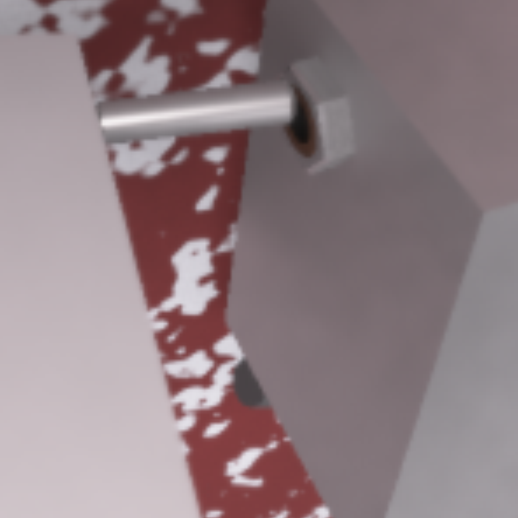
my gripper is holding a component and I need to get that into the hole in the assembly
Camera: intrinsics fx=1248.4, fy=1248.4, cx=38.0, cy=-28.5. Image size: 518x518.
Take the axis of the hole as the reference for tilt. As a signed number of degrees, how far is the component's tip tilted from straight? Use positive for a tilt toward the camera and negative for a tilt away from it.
+13°
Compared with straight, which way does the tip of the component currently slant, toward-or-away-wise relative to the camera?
Toward the camera
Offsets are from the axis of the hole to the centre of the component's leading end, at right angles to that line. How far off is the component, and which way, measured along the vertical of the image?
1.8 mm toward the top
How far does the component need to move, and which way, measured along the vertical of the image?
1.8 mm toward the bottom
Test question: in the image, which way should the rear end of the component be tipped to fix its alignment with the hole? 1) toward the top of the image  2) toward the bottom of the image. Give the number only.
2
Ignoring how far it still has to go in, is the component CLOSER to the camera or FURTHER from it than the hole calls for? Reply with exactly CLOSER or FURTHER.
CLOSER
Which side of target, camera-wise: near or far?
Near.
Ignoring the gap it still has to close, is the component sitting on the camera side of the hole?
Yes
